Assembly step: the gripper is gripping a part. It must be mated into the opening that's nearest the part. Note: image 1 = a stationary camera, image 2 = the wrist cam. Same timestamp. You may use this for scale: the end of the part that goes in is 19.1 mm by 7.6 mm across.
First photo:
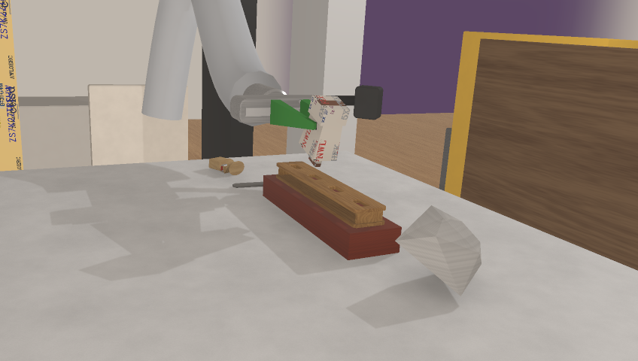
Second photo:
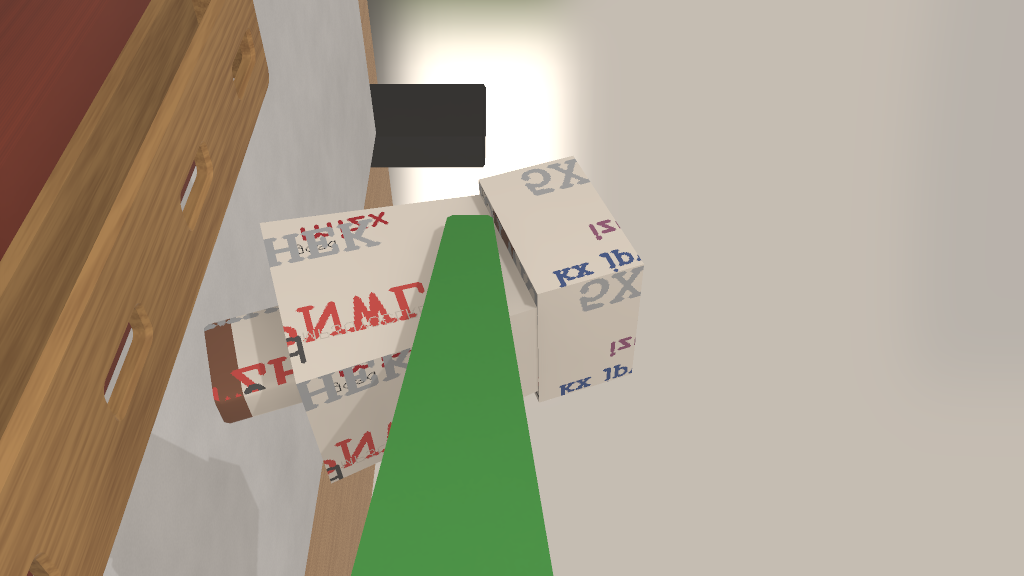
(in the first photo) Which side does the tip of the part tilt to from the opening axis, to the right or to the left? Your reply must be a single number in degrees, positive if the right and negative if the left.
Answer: -11

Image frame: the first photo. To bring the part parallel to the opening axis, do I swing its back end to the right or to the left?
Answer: Left

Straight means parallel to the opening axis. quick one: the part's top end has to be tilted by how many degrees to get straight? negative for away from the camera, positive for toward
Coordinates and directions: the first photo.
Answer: -16°

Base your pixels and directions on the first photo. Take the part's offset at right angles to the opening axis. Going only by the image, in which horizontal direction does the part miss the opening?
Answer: Leftward

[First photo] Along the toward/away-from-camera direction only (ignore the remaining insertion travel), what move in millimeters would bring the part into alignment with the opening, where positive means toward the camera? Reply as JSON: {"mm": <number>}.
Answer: {"mm": 2.7}

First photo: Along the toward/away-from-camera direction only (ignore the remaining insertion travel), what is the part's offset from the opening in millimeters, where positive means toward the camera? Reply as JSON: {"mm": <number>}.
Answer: {"mm": -2.7}

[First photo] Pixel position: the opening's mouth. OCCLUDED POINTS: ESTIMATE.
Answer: (314, 177)

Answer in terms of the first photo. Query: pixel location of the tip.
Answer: (314, 162)

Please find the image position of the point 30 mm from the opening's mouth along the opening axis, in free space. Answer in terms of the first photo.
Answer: (316, 150)

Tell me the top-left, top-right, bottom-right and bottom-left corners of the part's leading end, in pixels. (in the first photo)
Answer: (308, 158), (313, 158), (320, 166), (314, 167)

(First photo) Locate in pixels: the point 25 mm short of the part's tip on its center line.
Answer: (319, 143)

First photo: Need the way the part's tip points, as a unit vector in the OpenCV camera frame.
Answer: [-0.24, 0.83, 0.51]

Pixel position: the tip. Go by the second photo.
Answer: (214, 374)

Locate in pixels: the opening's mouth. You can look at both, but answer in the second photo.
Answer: (130, 360)

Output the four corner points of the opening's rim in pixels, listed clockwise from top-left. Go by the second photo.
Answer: (139, 303), (152, 334), (120, 419), (104, 390)

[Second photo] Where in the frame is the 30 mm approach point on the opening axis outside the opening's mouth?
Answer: (296, 360)

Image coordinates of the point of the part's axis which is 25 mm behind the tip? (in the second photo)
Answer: (351, 335)

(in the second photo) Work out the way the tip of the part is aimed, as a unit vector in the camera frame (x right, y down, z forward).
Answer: [-0.94, 0.26, -0.20]

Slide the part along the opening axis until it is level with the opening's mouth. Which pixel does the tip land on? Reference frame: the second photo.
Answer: (125, 374)

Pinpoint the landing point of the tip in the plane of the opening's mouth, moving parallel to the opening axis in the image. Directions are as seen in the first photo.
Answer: (313, 176)
